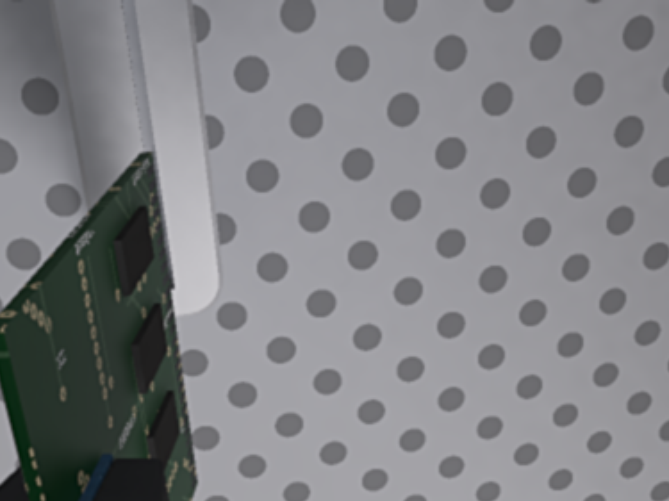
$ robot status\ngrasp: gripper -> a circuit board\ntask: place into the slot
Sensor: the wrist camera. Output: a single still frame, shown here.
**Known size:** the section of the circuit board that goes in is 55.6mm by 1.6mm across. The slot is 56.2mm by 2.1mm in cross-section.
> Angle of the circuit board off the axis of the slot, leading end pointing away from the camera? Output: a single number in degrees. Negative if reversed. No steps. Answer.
0
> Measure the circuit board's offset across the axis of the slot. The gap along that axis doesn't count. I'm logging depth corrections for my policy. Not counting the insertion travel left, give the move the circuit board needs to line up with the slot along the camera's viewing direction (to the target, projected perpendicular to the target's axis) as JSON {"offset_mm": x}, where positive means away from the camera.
{"offset_mm": -17.0}
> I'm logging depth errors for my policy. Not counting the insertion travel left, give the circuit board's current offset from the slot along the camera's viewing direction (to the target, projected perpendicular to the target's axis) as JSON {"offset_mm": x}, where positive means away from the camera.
{"offset_mm": 17.0}
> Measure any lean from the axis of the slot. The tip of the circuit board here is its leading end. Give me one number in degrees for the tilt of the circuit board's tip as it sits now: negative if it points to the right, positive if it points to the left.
-15°
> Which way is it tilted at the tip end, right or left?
right
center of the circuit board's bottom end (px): (172, 333)
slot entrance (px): (149, 147)
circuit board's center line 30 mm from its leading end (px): (121, 436)
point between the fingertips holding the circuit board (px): (102, 486)
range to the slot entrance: 18.5 cm
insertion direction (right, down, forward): [-0.20, -0.51, 0.84]
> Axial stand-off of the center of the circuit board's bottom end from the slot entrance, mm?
Hard to tell when looking along the axis: probably 35 to 54 mm. A look from the side would settle it.
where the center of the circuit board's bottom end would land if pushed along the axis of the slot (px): (161, 236)
